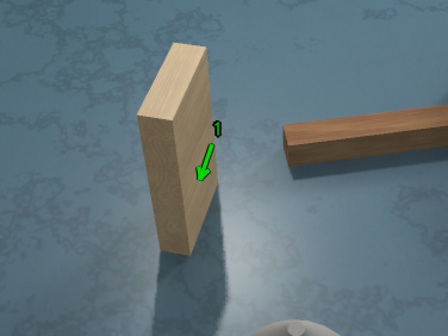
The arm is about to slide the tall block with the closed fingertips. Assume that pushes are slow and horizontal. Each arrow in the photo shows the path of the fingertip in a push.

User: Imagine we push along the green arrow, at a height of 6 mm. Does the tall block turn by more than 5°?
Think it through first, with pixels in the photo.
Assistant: The push goes from (211, 145) to (200, 178).
In the photo, it goes mostly down.
The center of mass is at (182, 152). Projected to the push's height, it's at (189, 210).
The push's line passes through the center of mass.
Pushing down, through the center of mass, slides it with almost no turn.
Answer: No
